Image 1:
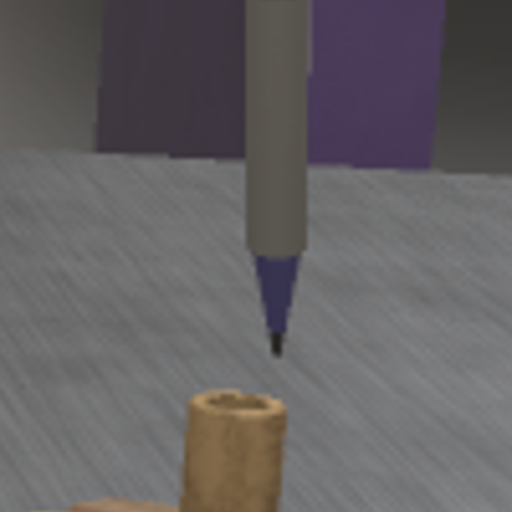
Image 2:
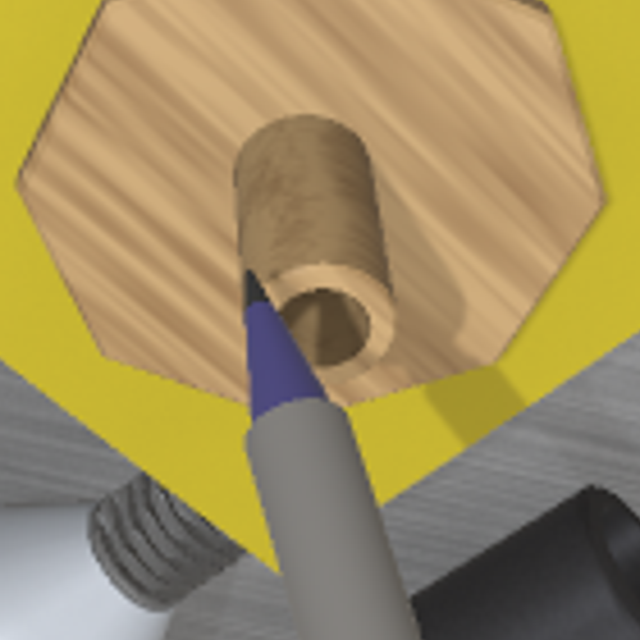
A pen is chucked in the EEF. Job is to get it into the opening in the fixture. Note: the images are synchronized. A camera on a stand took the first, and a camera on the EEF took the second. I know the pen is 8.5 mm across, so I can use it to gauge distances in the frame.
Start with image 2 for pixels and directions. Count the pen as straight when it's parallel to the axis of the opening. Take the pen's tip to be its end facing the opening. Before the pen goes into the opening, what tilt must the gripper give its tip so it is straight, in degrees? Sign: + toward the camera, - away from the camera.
-12°
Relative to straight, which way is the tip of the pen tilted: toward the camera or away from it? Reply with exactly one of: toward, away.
toward
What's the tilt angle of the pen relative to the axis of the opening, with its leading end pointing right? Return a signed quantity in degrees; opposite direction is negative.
-9
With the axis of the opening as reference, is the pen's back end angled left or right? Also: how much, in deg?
right, 9 degrees
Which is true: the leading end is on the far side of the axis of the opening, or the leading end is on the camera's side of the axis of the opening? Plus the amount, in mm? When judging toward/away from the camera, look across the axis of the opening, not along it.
camera's side, 10.2 mm
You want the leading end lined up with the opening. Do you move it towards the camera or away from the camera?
away
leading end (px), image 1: (276, 357)
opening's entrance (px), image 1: (238, 402)
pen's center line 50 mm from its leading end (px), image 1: (276, 21)
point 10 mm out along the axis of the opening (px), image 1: (243, 331)
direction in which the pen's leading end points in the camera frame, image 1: [-0.06, 0.89, 0.46]
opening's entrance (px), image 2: (321, 329)
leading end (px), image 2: (248, 273)
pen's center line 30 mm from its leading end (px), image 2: (338, 567)
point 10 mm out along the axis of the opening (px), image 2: (329, 402)
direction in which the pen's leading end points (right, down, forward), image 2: [-0.23, -0.74, 0.63]
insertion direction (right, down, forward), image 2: [-0.05, -0.61, 0.79]
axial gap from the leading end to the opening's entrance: 4.6 mm
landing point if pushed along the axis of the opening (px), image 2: (246, 241)
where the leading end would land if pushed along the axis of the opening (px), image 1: (274, 389)
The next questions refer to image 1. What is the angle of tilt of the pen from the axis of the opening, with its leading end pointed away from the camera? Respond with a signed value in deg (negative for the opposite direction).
15
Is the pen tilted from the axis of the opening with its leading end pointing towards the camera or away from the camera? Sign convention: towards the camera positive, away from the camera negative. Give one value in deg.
-15
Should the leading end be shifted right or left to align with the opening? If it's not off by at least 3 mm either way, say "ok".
left
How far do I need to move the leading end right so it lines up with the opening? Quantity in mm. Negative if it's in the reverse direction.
-4.8
